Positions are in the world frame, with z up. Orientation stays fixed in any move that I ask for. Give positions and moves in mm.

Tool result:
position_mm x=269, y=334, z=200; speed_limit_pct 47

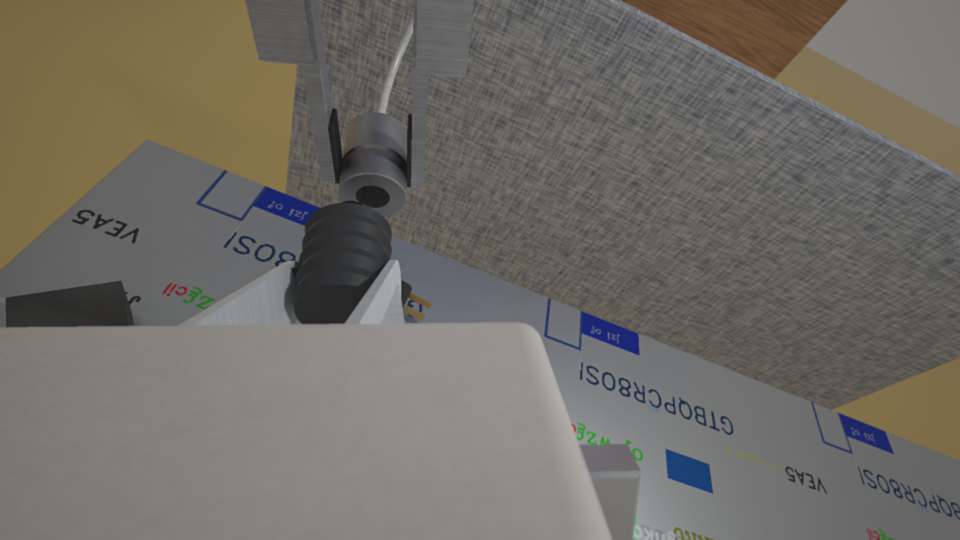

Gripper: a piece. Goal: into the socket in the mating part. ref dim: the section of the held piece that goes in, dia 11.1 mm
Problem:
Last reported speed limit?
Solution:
47%
